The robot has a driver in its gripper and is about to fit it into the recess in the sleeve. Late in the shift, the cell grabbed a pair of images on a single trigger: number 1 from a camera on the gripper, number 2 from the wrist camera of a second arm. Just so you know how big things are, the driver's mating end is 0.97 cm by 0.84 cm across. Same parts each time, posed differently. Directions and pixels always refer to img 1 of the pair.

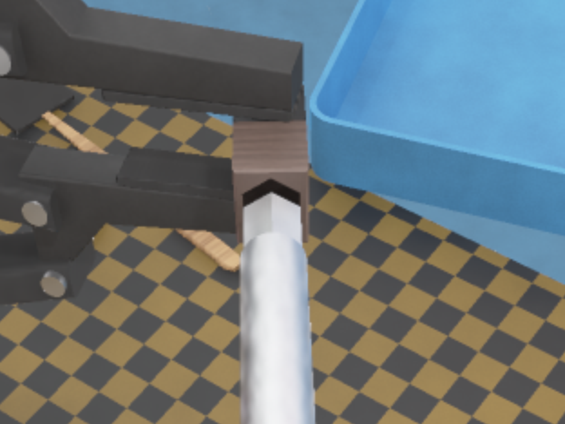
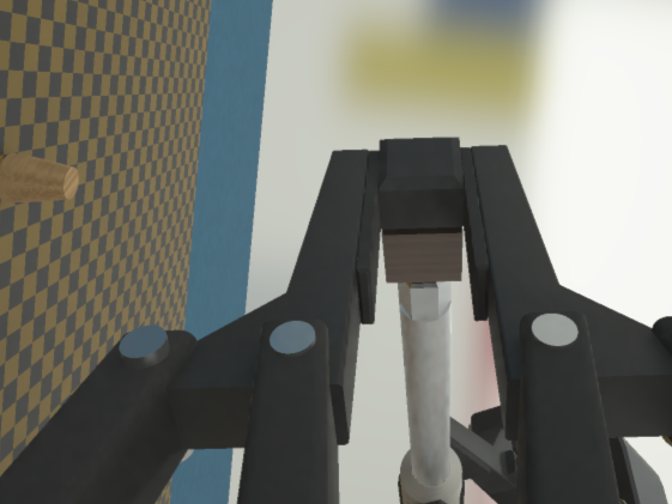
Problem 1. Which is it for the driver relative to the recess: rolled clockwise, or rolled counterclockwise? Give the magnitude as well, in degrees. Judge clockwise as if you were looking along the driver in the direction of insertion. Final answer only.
0°
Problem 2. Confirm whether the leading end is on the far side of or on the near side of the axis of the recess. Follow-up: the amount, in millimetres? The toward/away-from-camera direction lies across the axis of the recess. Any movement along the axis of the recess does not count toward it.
0 mm
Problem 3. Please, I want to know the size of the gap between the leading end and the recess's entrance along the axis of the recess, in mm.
3

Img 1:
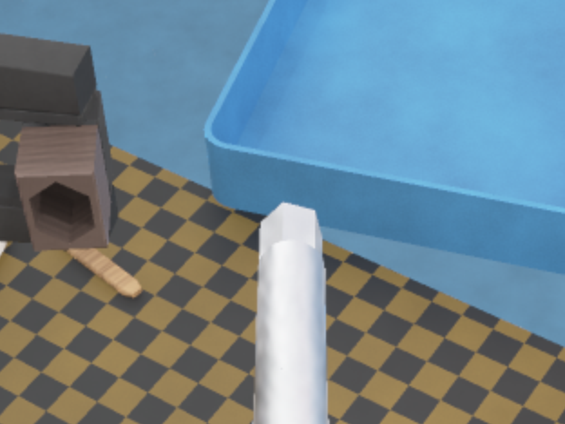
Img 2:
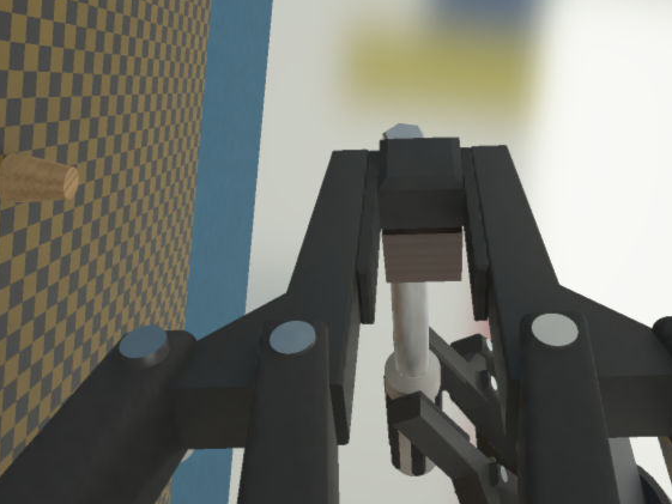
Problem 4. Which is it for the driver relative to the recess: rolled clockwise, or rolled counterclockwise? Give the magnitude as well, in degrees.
14° counterclockwise
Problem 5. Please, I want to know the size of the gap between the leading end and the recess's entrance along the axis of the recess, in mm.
1

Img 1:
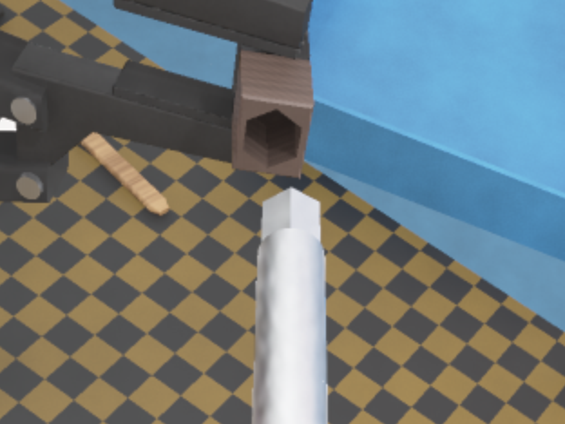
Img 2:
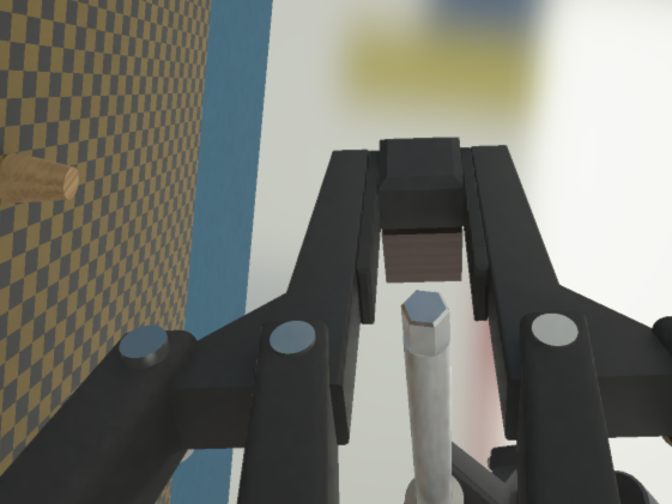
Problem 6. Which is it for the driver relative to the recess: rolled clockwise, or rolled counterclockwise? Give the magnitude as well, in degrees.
10° counterclockwise
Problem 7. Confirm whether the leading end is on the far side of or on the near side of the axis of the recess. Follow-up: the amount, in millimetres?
0 mm
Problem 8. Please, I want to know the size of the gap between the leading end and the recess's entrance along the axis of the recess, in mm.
18

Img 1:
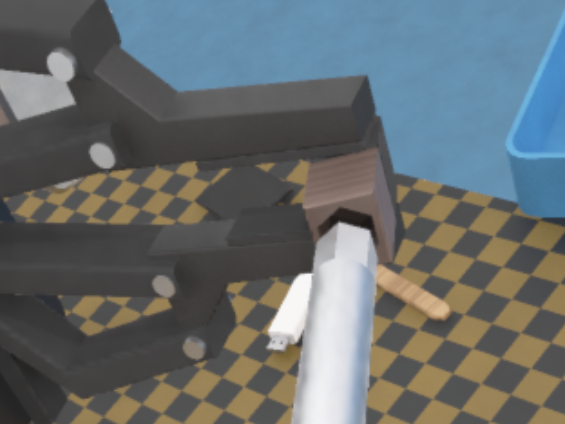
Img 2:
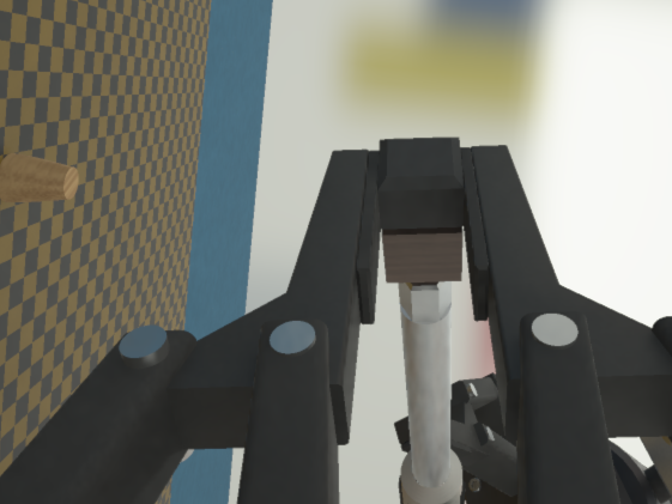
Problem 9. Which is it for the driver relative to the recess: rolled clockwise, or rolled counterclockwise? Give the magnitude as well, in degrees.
0°
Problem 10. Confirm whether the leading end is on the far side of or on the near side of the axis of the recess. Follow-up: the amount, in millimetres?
0 mm
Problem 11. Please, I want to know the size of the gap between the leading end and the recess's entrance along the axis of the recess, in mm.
3
